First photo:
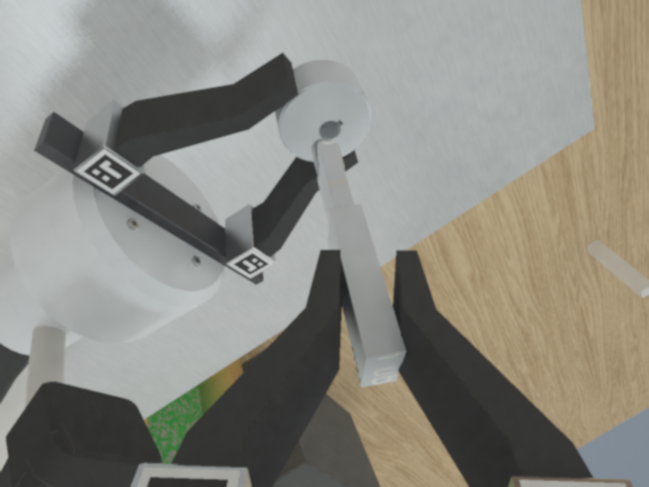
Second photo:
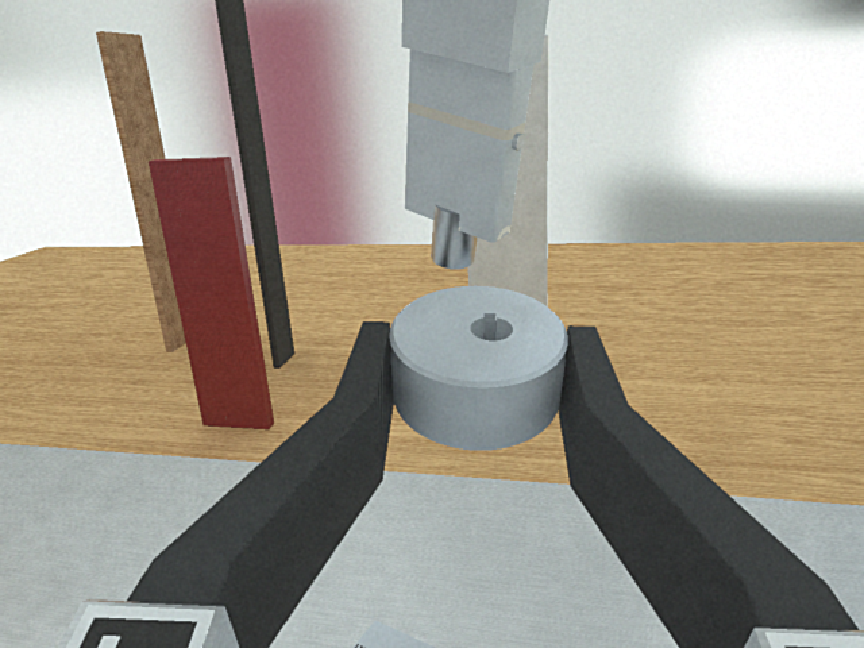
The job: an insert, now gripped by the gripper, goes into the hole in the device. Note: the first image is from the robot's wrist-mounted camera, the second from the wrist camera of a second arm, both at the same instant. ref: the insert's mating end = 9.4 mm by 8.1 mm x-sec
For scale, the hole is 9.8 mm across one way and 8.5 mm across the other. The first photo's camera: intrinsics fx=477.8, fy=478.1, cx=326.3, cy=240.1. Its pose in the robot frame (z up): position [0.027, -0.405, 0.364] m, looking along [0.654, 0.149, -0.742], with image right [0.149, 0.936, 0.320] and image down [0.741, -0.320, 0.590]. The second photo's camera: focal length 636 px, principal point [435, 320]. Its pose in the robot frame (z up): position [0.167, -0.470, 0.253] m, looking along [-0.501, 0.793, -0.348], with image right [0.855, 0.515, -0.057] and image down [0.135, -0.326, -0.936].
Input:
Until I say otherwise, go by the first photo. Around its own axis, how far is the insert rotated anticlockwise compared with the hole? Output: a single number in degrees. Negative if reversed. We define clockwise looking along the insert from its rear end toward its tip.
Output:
-36
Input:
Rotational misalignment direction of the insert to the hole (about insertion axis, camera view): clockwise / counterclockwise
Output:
clockwise
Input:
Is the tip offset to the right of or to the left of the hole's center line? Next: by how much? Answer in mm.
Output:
4 mm left
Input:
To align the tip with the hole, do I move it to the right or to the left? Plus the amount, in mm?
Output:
4 mm right
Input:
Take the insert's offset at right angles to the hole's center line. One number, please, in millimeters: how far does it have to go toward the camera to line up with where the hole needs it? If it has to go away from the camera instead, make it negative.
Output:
-7 mm
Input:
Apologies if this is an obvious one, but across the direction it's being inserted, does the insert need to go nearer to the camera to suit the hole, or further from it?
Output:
further
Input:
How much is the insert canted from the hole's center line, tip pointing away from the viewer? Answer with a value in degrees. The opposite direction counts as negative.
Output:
-4
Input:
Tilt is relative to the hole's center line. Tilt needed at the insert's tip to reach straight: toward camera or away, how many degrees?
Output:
Away, 4°
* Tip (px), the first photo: [322, 146]
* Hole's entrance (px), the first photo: [329, 130]
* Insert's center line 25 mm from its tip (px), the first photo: [336, 200]
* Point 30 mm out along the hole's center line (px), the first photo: [346, 183]
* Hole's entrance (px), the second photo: [491, 328]
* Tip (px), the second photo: [452, 258]
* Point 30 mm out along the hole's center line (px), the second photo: [499, 184]
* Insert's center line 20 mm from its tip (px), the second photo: [461, 153]
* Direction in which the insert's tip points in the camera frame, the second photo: [-0.06, 0.81, 0.58]
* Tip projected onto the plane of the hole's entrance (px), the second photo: [451, 332]
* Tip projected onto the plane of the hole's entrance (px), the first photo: [314, 119]
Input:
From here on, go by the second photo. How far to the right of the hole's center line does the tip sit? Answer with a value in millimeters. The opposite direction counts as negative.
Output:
-8
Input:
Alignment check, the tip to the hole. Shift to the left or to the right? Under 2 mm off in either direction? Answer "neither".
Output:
Right
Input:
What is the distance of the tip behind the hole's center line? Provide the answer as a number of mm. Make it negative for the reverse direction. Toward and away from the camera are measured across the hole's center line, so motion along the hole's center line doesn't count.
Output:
-2
